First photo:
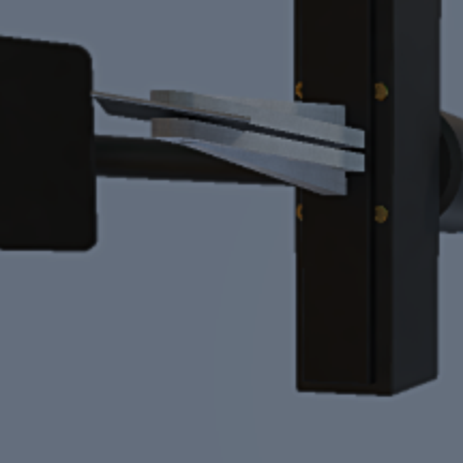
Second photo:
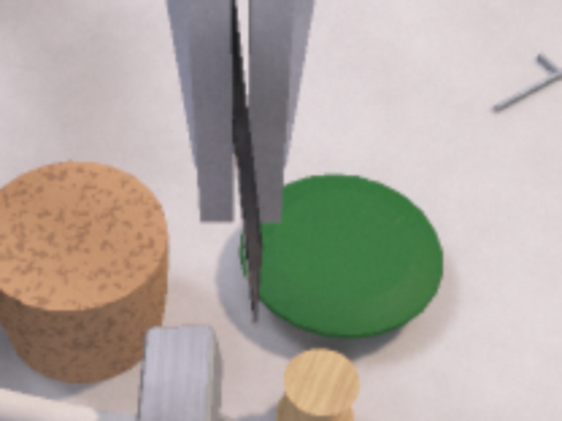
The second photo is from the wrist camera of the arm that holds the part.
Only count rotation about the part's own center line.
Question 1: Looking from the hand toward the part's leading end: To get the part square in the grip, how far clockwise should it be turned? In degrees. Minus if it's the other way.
6
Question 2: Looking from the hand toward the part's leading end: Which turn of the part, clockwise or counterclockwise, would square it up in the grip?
clockwise
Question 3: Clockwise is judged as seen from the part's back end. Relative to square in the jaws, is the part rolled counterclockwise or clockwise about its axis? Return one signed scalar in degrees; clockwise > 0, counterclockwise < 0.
-6
